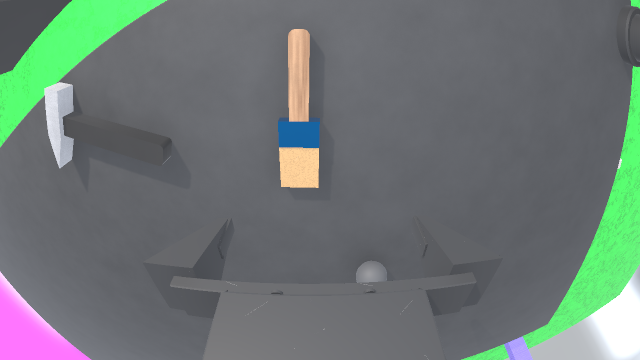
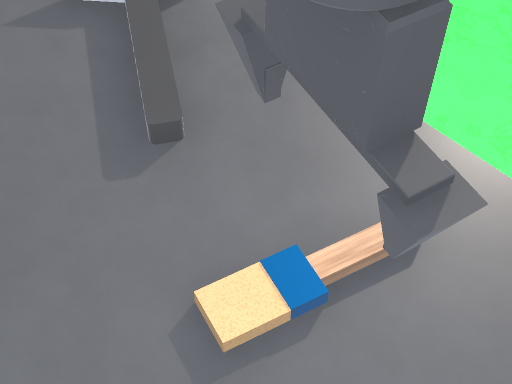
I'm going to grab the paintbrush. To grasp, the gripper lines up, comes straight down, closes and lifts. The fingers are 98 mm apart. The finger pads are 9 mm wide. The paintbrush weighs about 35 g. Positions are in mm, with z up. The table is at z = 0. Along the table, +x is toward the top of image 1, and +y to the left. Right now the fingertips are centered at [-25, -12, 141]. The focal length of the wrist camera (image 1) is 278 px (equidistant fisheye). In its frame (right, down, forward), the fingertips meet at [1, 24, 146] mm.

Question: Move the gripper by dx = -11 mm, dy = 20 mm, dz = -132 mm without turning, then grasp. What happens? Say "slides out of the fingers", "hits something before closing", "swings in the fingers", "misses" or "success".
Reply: success
